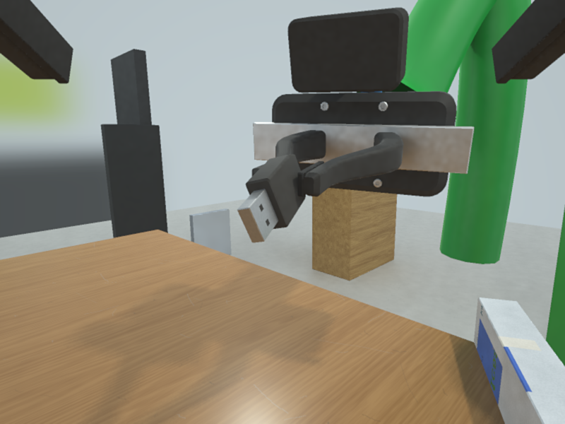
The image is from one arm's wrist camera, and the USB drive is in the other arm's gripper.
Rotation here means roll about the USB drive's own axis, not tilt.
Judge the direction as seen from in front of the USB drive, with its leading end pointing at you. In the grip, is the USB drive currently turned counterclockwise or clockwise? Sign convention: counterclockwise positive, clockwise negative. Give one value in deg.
15
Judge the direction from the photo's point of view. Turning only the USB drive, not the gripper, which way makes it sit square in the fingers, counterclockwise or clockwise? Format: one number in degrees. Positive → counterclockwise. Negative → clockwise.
-15
